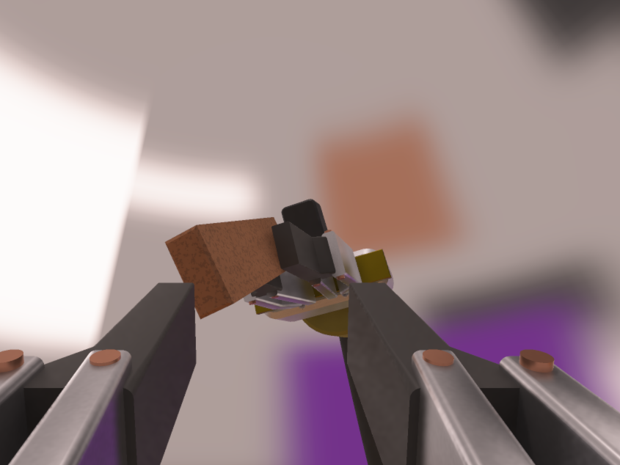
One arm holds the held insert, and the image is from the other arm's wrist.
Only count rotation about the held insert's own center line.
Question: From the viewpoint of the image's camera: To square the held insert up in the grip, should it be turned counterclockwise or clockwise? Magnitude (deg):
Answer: clockwise, 9°
